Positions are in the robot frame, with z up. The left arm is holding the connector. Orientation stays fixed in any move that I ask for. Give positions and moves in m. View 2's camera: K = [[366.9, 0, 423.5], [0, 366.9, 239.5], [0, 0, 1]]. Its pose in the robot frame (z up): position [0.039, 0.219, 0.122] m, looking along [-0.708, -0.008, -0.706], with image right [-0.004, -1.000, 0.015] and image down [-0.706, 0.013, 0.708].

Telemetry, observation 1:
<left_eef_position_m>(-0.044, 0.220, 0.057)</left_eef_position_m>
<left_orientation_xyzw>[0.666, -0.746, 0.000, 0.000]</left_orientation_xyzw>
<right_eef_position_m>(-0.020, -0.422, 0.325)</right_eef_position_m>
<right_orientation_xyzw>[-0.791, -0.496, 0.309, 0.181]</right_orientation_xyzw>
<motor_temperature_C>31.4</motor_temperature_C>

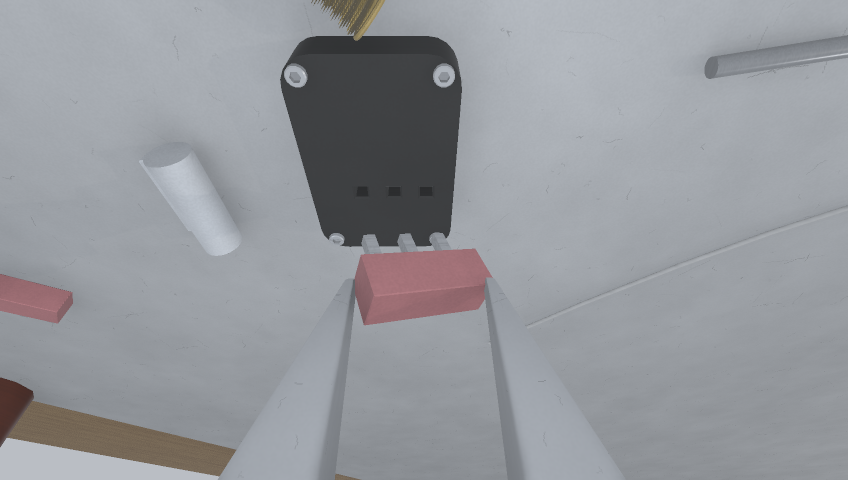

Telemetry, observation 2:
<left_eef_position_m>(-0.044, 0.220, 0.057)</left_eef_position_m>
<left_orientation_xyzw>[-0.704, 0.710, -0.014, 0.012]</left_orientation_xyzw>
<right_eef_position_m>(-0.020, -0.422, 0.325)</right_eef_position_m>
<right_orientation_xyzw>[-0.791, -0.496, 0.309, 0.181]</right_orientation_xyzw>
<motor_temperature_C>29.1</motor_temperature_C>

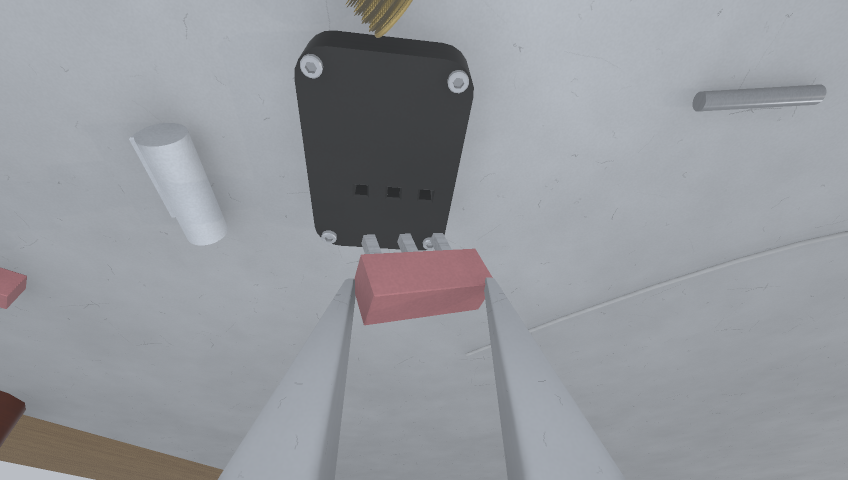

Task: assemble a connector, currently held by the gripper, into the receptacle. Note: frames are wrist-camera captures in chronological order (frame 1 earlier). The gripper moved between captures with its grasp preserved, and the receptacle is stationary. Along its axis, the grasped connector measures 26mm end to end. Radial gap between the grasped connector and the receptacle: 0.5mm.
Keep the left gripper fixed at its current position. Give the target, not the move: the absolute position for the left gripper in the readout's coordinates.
(-0.044, 0.220, 0.057)

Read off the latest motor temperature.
29.1 C
